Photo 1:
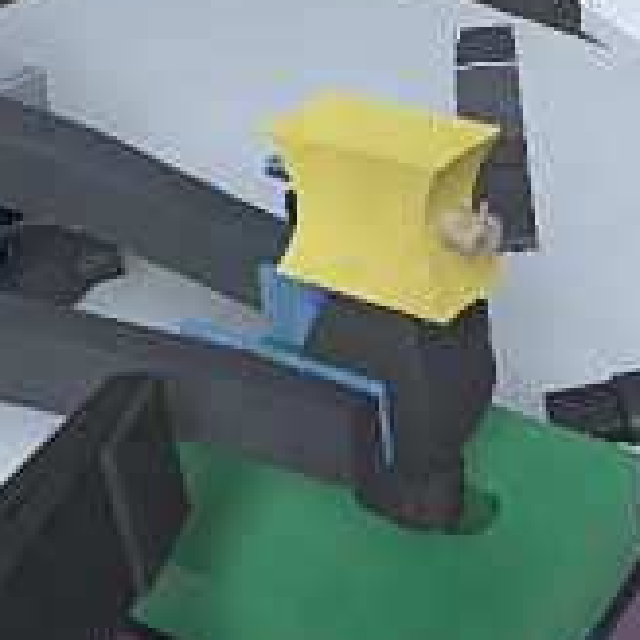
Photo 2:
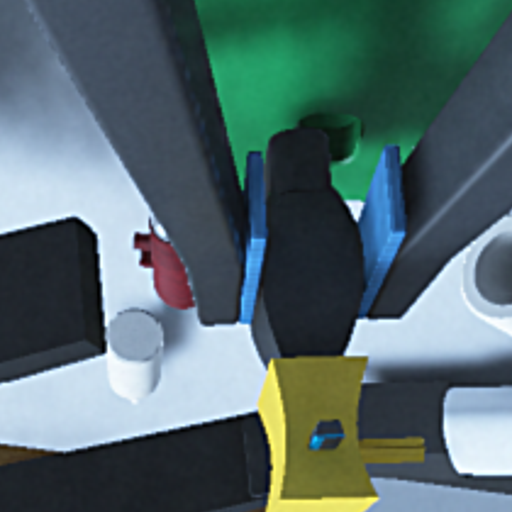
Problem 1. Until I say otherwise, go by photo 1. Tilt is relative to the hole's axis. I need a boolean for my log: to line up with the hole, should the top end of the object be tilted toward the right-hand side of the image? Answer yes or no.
no
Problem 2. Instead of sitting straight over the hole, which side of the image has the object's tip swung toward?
Left
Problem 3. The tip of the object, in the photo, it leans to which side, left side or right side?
left
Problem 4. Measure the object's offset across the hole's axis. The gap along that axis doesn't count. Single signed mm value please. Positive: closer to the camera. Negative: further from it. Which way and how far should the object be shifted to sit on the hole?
-2.5
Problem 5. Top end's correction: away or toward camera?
toward
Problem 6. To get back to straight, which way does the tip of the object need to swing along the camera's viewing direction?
Away from the camera
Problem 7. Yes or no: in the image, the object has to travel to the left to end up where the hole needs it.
No
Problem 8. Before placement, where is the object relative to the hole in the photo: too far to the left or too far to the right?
It's too far to the left.
